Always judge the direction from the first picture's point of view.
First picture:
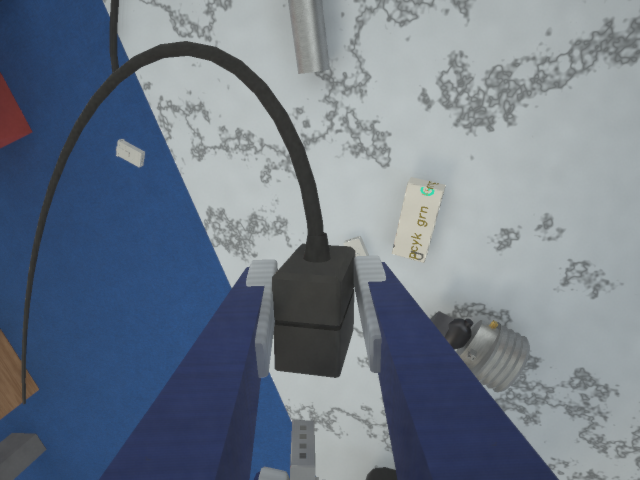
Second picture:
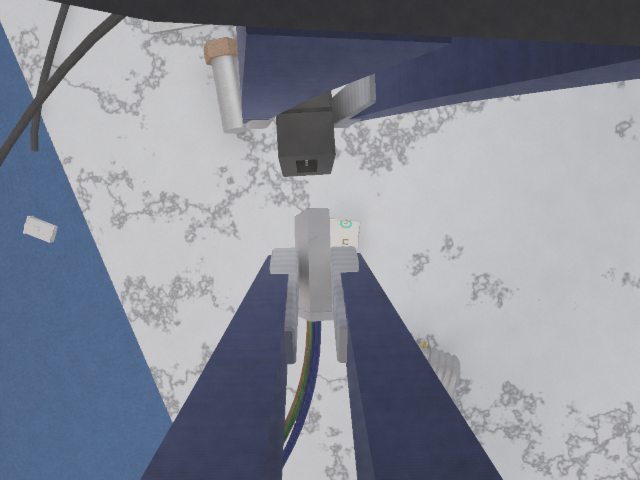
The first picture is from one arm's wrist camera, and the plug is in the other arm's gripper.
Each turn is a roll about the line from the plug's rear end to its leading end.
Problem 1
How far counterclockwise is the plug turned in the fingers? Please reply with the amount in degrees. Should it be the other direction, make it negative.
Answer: 15
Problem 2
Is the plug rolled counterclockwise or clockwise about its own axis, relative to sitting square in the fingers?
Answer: Counterclockwise
